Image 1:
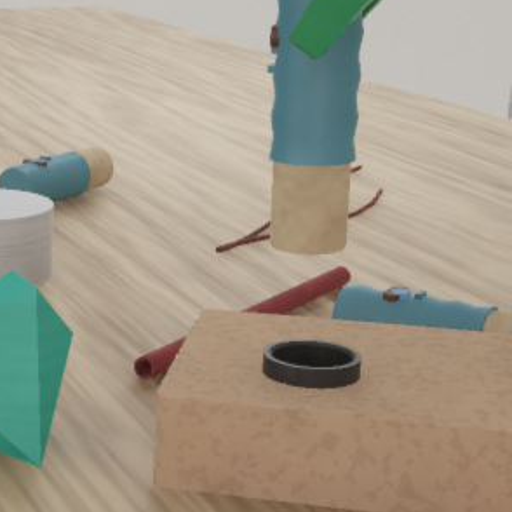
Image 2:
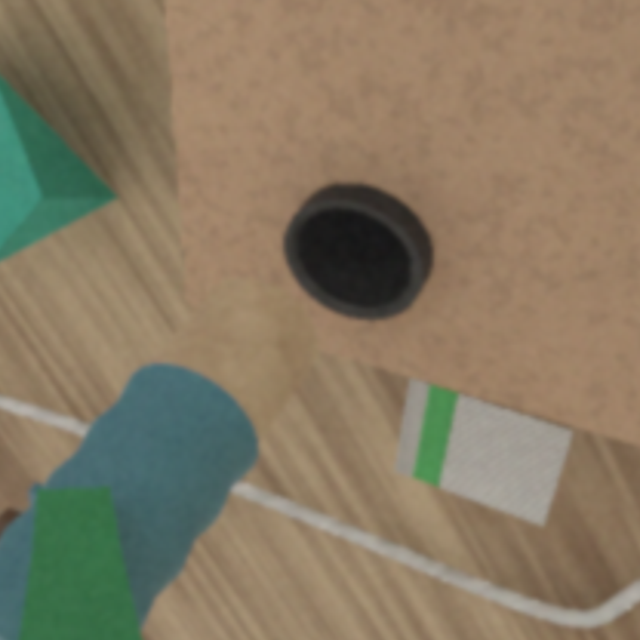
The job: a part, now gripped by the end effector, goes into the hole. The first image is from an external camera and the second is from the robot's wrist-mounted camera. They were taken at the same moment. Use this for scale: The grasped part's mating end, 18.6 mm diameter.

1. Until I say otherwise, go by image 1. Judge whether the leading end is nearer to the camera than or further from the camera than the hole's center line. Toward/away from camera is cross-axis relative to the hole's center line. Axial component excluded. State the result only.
Further

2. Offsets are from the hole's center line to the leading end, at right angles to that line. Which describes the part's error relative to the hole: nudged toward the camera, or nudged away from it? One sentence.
It's nudged away from the camera.

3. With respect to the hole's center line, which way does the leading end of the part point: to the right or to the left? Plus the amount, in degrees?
1 deg right

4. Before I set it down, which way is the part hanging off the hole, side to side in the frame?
Left

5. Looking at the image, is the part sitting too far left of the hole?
Yes
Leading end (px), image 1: (307, 246)
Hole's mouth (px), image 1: (312, 353)
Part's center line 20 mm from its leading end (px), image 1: (311, 166)
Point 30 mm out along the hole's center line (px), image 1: (320, 236)
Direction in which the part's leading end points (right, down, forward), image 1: [0.02, 0.95, 0.30]
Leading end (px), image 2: (262, 326)
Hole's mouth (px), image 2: (350, 262)
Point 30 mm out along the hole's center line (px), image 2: (271, 379)
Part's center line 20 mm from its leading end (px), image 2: (197, 413)
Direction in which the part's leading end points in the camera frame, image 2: [0.54, -0.62, 0.57]
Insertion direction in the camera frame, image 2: [0.52, -0.63, 0.58]
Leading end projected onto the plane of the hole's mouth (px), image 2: (332, 227)
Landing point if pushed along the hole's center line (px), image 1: (300, 345)

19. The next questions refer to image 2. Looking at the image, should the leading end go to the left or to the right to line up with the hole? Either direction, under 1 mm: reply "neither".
Right

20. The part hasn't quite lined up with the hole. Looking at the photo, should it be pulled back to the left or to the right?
It should be pulled back to the right.
